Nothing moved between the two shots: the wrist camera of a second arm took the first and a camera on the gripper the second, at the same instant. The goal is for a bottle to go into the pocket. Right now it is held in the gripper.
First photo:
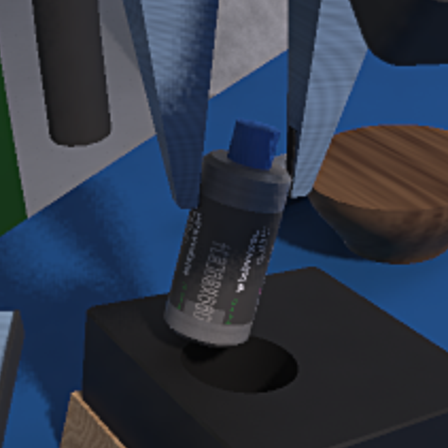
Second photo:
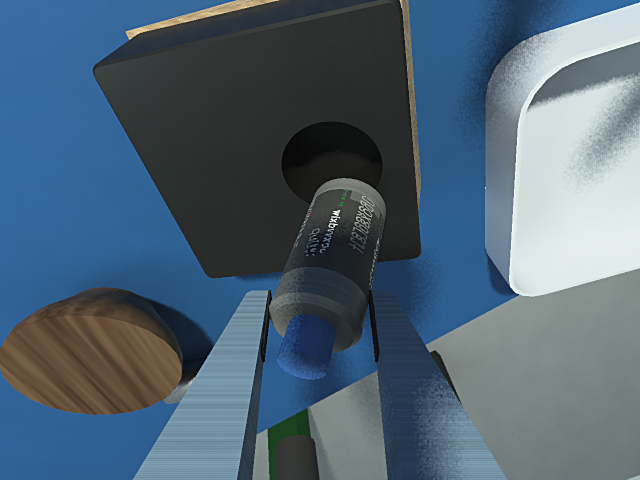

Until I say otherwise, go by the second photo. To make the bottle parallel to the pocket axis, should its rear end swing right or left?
Right
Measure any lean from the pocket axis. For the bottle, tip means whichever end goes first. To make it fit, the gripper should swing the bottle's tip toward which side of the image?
Left
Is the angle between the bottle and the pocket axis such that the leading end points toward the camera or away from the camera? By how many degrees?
Toward, 3°
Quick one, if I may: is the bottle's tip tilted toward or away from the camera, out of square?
Toward
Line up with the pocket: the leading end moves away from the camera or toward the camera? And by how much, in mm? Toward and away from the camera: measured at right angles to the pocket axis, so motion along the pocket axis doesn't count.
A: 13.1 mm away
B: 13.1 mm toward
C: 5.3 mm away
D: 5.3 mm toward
B
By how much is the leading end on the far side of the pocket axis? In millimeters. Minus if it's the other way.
13.1
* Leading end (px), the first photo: [204, 330]
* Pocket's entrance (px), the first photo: [239, 361]
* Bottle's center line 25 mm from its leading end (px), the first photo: [223, 260]
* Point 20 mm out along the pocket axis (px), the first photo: [247, 306]
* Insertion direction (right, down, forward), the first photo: [-0.12, 0.93, 0.34]
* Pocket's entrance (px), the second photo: [331, 168]
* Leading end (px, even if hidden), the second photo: [349, 205]
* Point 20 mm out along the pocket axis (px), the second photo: [328, 199]
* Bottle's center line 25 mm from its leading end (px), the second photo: [336, 250]
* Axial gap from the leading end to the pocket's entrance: 4.9 mm
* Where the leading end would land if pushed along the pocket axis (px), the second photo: [350, 198]
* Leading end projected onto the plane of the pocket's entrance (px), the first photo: [203, 343]
